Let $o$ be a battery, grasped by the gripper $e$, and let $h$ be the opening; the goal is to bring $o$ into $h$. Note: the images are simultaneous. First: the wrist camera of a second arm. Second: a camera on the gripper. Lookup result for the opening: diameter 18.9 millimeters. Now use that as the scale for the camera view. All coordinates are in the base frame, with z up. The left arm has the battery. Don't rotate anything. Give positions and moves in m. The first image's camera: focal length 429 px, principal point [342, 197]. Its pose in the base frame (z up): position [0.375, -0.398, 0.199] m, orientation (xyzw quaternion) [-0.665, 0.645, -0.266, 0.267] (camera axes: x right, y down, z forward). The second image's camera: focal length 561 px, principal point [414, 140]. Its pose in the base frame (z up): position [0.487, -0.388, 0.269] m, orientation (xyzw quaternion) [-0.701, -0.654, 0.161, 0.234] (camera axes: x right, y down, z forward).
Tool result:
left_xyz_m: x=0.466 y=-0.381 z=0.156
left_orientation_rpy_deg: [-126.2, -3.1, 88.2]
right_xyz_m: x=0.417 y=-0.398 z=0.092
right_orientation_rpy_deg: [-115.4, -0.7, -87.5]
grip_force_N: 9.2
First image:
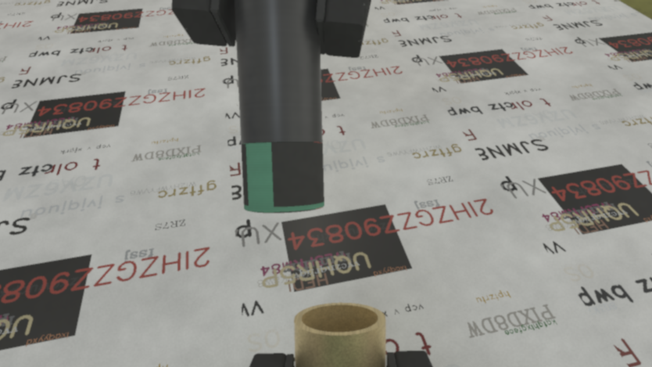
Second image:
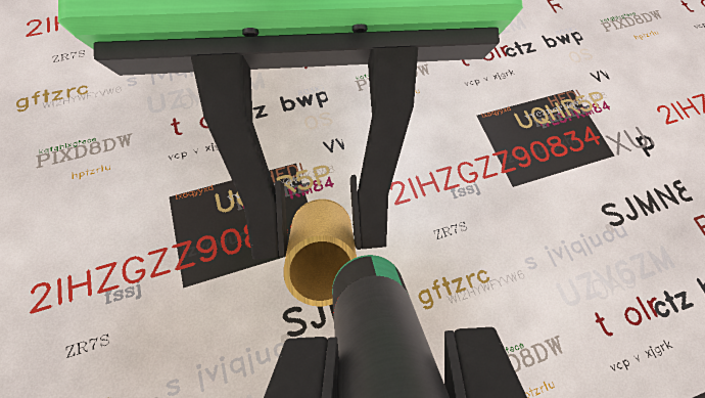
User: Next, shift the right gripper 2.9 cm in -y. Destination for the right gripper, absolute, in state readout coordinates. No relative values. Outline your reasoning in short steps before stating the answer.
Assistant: Now at x=0.417 y=-0.398 z=0.092
Move by x=0.000 y=-0.029 z=0.000
x: 0.417 + 0.000 = 0.417
y: -0.398 - 0.029 = -0.427
z: 0.092 + 0.000 = 0.092
So: x=0.417 y=-0.427 z=0.092
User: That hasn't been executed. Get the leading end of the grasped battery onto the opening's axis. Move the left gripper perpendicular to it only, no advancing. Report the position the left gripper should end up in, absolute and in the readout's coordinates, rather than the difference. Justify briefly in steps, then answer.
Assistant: Now at x=0.466 y=-0.381 z=0.156
Move by x=0.004 y=-0.012 z=-0.003
x: 0.466 + 0.004 = 0.470
y: -0.381 - 0.012 = -0.393
z: 0.156 - 0.003 = 0.153
So: x=0.470 y=-0.393 z=0.153
